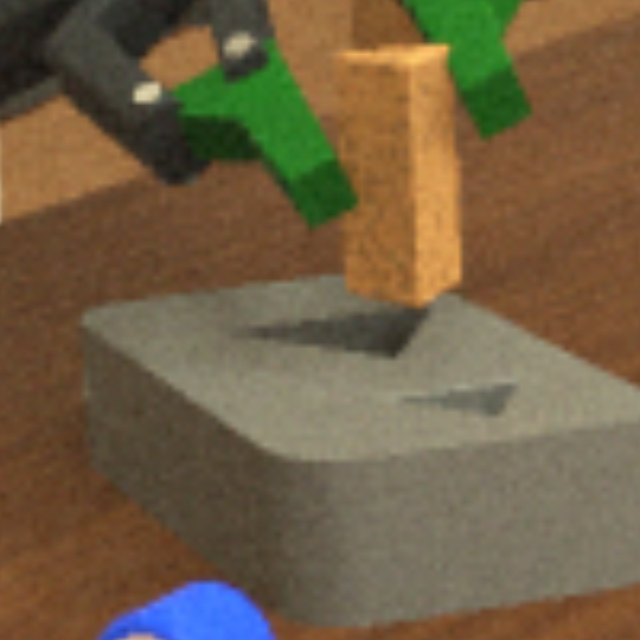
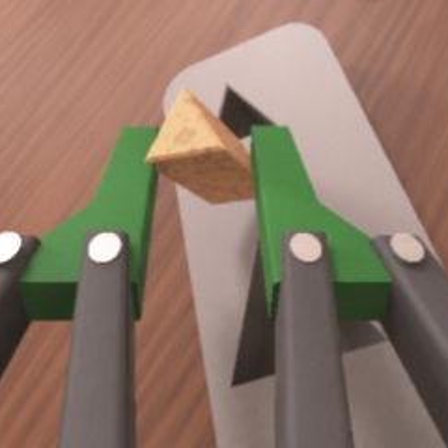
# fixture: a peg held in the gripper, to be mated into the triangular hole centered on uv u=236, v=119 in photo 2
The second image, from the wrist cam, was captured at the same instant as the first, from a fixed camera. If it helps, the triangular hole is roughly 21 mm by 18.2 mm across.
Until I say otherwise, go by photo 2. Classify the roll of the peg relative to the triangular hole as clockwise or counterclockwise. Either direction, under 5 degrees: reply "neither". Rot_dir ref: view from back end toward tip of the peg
clockwise
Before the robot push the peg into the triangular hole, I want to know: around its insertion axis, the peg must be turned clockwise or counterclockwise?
Counterclockwise
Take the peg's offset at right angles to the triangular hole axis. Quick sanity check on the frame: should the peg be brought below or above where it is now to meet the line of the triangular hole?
Above
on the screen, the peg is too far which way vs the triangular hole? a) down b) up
a
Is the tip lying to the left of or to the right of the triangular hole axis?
right
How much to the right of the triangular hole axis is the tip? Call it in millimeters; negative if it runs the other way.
+4.7
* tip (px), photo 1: [408, 296]
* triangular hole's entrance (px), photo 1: [464, 396]
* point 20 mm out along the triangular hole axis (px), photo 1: [459, 256]
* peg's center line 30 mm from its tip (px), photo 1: [399, 89]
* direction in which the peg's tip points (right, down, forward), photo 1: [0.06, 0.94, 0.32]
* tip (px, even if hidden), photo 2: [243, 180]
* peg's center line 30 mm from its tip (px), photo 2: [193, 139]
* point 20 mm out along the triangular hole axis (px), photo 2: [210, 91]
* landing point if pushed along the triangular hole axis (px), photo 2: [256, 190]
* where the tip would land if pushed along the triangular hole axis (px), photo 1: [411, 366]
